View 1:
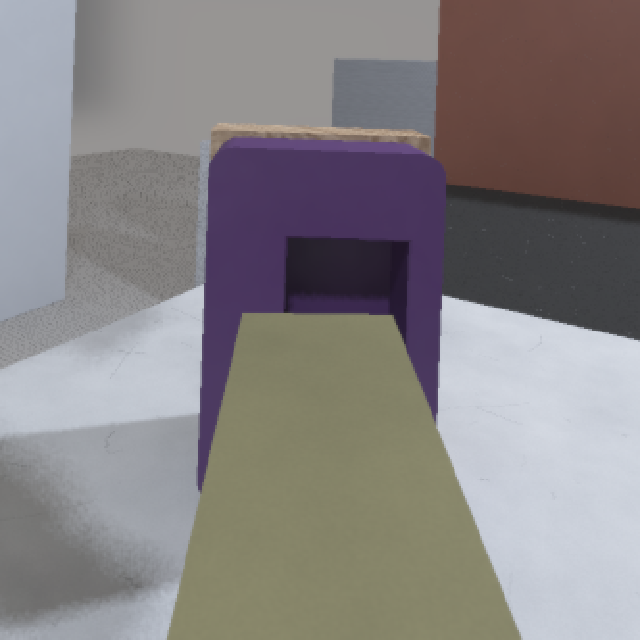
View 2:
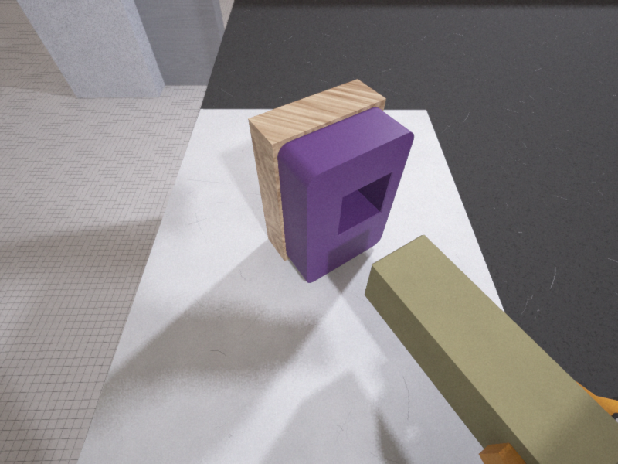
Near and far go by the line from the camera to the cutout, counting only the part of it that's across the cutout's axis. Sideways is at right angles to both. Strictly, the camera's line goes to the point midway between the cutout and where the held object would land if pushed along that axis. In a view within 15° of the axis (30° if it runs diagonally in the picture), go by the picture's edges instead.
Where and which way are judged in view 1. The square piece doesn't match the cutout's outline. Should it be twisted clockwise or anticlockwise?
clockwise

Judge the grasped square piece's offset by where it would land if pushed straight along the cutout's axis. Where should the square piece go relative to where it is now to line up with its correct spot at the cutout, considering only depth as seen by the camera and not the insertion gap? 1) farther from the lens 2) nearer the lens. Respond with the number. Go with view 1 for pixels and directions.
2

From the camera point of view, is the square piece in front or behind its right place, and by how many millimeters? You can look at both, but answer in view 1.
Behind, 3.0 mm

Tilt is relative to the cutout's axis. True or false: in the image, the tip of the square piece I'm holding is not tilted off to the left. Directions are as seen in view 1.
True

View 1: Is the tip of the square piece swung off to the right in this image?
Yes.

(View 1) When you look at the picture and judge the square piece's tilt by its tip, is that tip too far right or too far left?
The tip is too far right.

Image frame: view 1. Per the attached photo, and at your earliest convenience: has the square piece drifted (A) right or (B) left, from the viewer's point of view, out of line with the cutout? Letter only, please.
B

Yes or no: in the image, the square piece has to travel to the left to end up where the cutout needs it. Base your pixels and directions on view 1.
No
